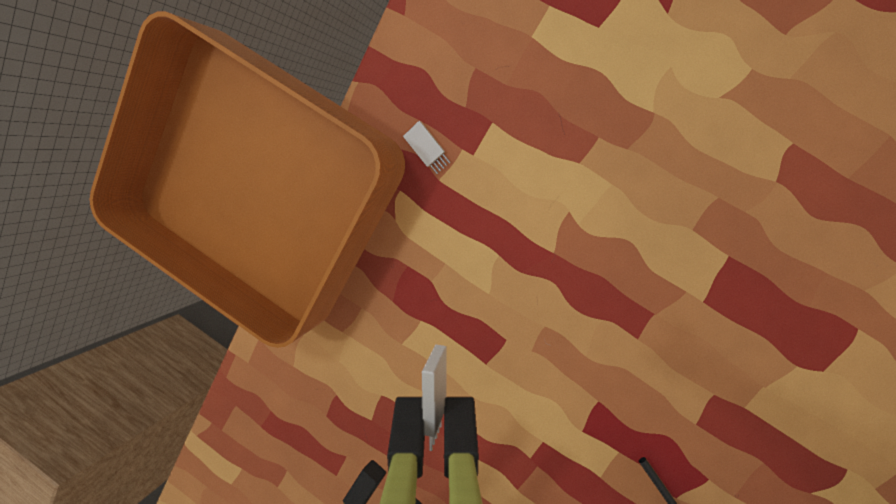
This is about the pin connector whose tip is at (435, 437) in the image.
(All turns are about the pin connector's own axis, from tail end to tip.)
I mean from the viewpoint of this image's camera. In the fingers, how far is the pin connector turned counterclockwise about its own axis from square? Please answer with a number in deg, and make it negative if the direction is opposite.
-15.0

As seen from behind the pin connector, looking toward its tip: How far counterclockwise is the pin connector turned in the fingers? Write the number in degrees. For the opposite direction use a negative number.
-15.0
